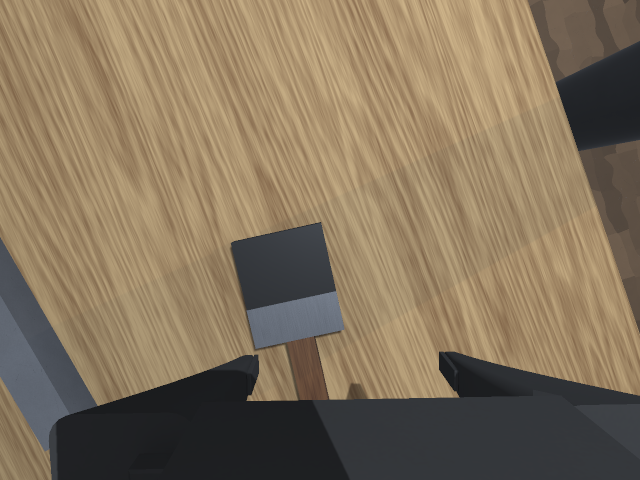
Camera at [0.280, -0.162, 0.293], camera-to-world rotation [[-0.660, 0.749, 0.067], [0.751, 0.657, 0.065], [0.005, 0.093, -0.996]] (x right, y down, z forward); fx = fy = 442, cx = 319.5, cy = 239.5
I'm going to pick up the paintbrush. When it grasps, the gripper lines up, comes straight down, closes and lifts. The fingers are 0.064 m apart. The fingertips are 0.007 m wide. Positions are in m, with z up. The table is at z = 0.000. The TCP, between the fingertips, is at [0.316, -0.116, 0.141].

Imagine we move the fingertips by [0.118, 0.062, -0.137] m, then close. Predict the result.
The fingers miss it, and close on air.

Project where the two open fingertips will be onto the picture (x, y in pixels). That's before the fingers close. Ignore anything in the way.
[242, 472] and [335, 470]

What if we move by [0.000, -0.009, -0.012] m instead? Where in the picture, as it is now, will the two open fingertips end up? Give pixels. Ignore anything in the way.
[246, 337] and [413, 334]

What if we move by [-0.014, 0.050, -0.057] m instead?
[370, 363] and [501, 361]

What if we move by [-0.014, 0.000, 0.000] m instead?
[284, 335] and [464, 332]

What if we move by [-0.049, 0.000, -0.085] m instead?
[339, 238] and [457, 236]
